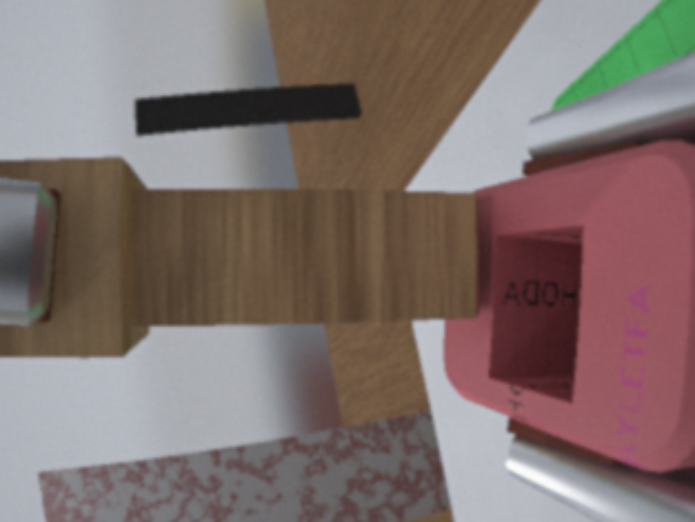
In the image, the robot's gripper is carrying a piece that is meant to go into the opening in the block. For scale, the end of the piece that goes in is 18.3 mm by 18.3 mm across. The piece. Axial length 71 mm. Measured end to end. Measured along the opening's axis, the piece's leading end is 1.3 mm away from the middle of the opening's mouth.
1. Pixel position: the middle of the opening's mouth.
[531, 310]
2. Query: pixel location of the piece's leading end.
[458, 257]
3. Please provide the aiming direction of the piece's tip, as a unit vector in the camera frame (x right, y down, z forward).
[0.98, -0.01, 0.20]
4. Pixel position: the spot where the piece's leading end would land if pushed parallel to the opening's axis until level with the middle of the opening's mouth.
[465, 257]
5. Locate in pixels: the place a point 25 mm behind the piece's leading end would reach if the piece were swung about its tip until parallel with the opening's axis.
[303, 245]
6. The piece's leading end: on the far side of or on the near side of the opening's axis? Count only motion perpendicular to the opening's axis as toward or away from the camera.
far side
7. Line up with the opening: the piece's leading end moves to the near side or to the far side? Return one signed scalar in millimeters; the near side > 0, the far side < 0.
20.5
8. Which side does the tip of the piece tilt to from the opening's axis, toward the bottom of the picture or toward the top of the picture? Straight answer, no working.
up
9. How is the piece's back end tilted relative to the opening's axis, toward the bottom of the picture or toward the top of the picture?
down
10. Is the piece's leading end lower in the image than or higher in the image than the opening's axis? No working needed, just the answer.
higher
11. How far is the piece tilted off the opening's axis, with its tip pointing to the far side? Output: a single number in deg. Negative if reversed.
-4
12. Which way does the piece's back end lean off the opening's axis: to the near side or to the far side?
far side
